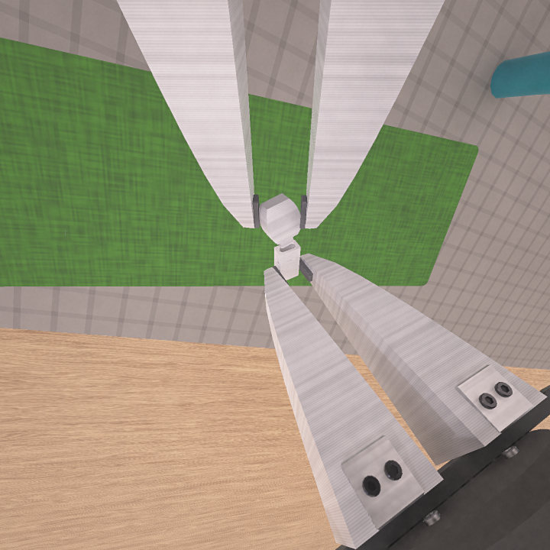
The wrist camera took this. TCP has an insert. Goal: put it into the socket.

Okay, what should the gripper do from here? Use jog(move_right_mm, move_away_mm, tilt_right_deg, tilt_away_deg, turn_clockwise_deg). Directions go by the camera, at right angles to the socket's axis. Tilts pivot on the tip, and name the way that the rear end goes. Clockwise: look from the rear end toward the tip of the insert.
jog(0.2, -0.1, 14, -6, 1)
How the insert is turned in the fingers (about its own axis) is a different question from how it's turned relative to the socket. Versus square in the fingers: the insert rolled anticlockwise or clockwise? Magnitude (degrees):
Anticlockwise, 29°
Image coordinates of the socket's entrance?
(287, 247)
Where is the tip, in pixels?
(287, 244)
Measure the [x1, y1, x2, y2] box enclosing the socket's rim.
[279, 243, 295, 251]
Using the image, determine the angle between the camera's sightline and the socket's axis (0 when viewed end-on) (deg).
45°
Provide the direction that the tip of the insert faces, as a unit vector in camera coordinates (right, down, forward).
[0.24, 0.70, 0.67]
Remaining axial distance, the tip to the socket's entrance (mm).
2 mm
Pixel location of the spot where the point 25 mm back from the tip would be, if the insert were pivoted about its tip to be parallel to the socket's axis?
(288, 205)
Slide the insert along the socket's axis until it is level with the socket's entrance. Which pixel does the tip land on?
(286, 247)
